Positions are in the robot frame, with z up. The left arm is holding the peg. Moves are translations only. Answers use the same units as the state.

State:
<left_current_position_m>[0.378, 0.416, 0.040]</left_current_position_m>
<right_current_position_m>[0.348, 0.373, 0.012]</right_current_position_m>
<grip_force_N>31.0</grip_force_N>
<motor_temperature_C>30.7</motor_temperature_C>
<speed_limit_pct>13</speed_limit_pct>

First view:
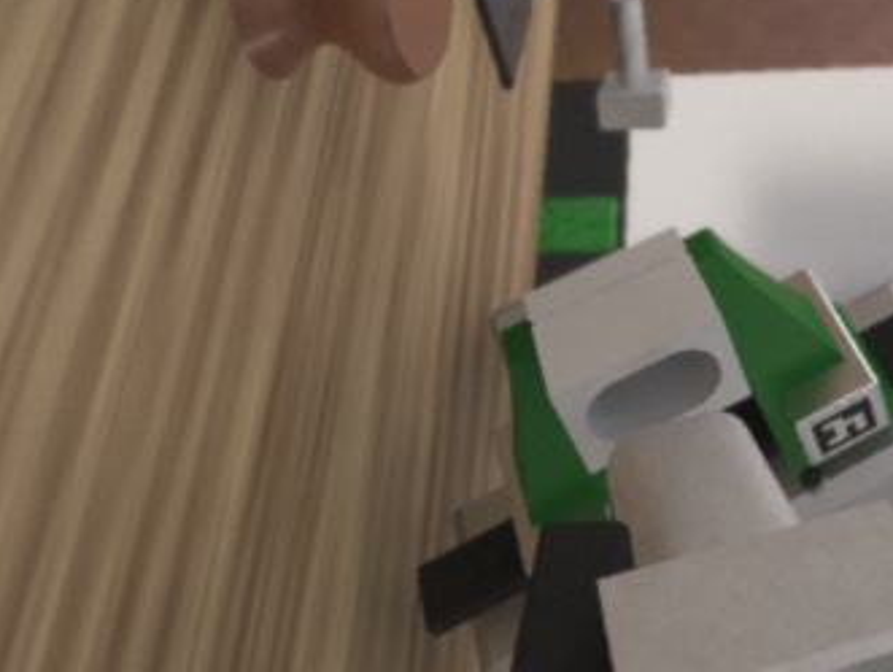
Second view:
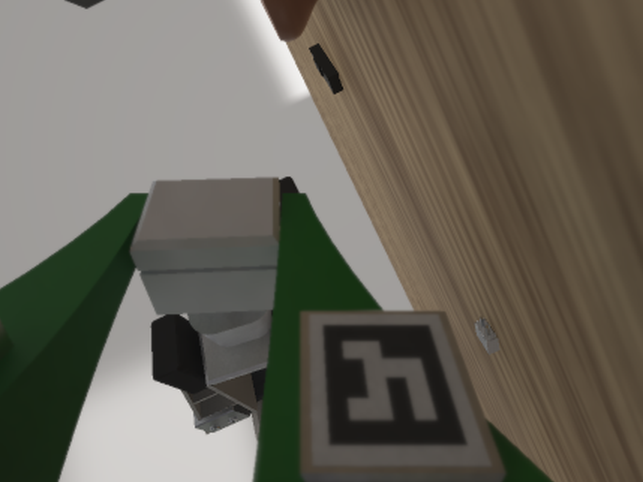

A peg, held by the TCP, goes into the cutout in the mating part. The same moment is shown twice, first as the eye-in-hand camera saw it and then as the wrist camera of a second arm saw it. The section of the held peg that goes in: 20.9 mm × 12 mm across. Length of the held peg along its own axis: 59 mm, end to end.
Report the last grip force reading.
31.0 N
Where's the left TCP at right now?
[0.378, 0.416, 0.040]
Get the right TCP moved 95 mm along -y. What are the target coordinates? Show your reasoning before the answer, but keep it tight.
Now at [0.348, 0.373, 0.012]
Move by [0.000, -0.095, 0.000]
x: 0.348 + 0.000 = 0.348
y: 0.373 - 0.095 = 0.278
z: 0.012 + 0.000 = 0.012
So: [0.348, 0.278, 0.012]
